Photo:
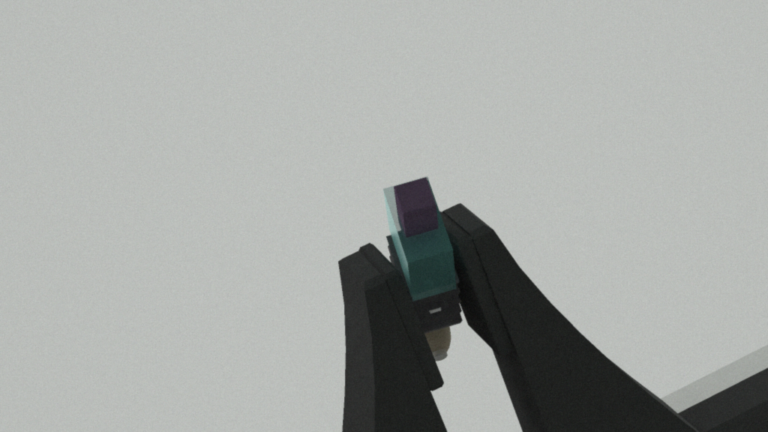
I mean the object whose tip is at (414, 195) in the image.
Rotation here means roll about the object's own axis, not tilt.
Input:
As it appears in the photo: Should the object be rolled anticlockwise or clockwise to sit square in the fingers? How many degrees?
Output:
anticlockwise, 10.4°

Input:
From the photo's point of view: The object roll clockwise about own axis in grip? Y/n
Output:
yes

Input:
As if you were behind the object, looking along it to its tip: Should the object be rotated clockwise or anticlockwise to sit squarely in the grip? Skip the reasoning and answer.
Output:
clockwise

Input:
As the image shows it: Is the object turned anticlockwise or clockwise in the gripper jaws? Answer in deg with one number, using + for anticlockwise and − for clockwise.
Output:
-10.4
